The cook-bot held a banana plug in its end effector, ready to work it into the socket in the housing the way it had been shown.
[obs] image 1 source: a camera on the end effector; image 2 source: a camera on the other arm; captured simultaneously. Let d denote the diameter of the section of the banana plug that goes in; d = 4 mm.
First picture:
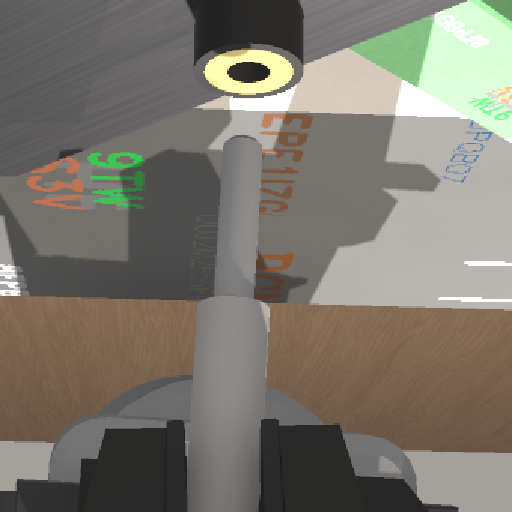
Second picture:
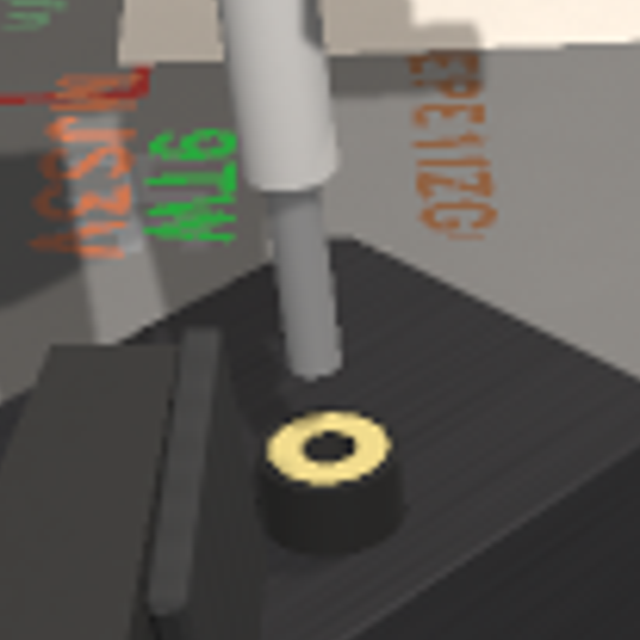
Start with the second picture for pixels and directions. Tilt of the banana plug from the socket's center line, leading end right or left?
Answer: Right
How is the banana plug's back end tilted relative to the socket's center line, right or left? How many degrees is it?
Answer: Left, 3°
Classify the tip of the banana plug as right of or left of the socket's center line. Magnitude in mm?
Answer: Left, 0.5 mm
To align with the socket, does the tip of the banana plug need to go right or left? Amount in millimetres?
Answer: Right, 0.5 mm
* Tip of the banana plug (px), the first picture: (243, 141)
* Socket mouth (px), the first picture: (248, 71)
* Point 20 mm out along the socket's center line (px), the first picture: (247, 253)
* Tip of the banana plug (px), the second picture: (315, 369)
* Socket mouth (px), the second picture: (328, 447)
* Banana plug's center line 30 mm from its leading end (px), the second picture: (270, 20)
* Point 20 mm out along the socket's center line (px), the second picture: (312, 230)
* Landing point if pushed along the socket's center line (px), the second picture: (322, 450)
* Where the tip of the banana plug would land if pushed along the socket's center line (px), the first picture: (243, 72)
